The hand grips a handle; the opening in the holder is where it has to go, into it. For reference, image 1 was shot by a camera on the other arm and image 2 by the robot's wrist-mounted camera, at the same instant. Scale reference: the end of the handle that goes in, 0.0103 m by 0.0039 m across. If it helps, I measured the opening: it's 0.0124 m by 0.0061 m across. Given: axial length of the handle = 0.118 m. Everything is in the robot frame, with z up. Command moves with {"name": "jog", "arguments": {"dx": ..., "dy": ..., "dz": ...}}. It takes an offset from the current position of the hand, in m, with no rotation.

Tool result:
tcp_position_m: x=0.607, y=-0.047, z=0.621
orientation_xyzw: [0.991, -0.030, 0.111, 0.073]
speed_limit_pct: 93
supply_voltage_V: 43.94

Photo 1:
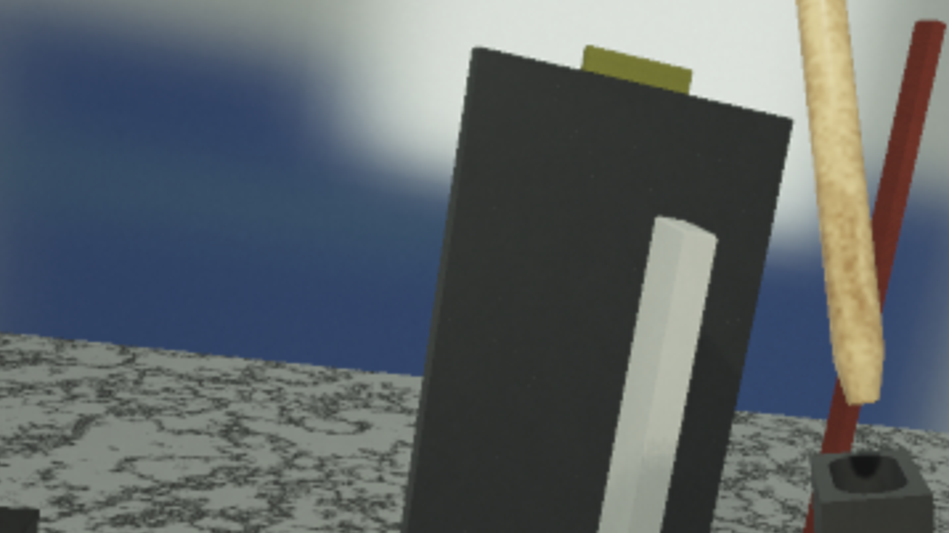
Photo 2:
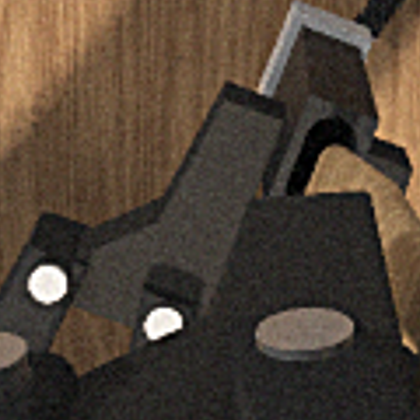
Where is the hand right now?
x=0.607, y=-0.047, z=0.621
